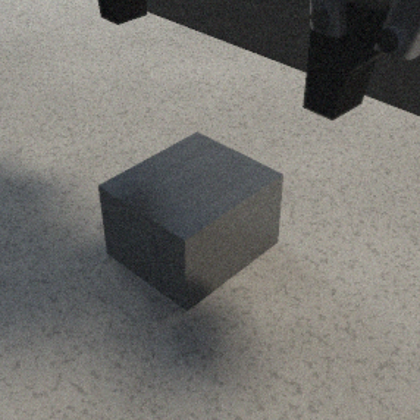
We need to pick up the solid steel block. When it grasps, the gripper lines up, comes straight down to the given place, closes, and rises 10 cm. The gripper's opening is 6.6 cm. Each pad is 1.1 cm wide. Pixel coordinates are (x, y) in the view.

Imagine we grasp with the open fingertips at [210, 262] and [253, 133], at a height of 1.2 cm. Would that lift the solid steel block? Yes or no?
No
